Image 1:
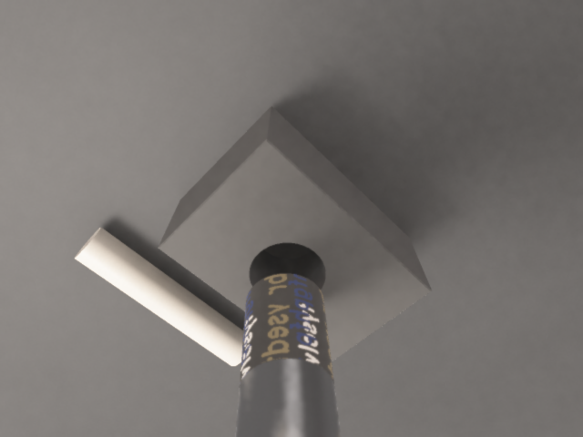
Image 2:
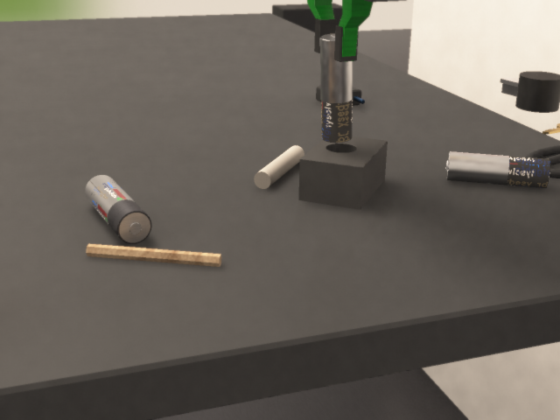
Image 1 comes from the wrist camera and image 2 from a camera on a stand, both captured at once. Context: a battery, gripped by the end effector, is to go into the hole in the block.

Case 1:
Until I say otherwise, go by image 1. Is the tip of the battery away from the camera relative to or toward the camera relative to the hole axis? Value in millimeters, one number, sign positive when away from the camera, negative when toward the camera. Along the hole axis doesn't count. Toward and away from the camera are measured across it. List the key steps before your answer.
Image 1: tip at [284, 302], hole at [287, 275]
Image 2: tip at [336, 137], hole at [341, 148]
Let g be the gap along the axis, d the offset away from image 1's camera, and s the offset to the right in image 1
s ≈ -0.6 mm
In image 1 it looks 7.3 mm out along the axis: 0.58 g + 0.81 d = 7.3
In image 2 it looks 6.9 mm out along the axis: 0.95 g - 0.14 d - 0.26 s = 6.9
Solving: g = 7.6 mm, d = 3.6 mm
Final answer: 3.6

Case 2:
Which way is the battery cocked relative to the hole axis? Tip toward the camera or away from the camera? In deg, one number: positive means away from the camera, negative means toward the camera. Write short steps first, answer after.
If it were straight, the battery would be seen about 39° from end-on
It's seen about 43° from end-on
Its back end leans 43 - 39 = 4° away from the camera, so its tip points toward the camera
Final answer: -4

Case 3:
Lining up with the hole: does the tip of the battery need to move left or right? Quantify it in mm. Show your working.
Tip at [284, 302], hole at [287, 275]
Gap along the axis ≈ 7.5 mm
Pushed straight in, it lands at [285, 285]
Its miss has a component of 2.1 px left
Scale that way ≈ 3.54 px/mm
Offset = 2.1 / 3.54 = 0.6 mm
Final answer: 0.6 mm right
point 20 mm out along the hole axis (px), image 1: [286, 323]
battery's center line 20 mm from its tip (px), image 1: [286, 361]
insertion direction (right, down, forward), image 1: [0.00, -0.48, 0.88]
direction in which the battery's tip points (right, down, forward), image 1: [-0.03, -0.54, 0.84]
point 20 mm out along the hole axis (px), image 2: [342, 120]
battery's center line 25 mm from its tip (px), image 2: [336, 103]
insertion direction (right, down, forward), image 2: [-0.02, 0.93, 0.37]
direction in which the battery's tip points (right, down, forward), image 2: [0.04, 0.91, 0.42]
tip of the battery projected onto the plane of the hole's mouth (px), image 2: [336, 148]

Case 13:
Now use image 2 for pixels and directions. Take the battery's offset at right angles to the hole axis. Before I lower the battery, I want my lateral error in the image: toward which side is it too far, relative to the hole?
The left.

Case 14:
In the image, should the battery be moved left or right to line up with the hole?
Right

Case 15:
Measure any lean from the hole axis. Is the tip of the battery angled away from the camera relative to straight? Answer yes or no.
yes

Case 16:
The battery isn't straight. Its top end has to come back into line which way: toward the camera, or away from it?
away
